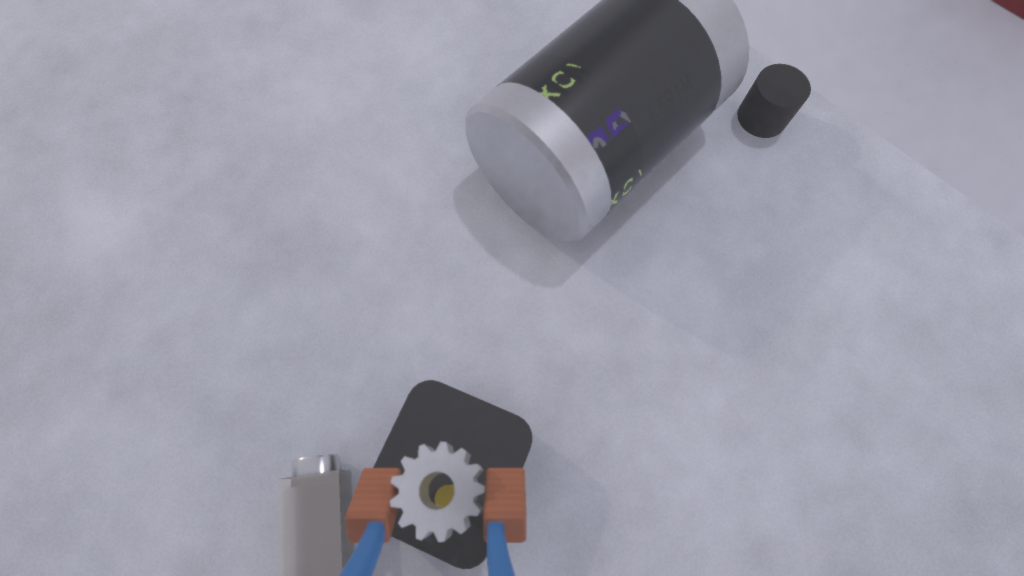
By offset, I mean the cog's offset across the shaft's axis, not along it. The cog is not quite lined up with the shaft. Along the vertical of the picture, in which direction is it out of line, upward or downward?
Upward
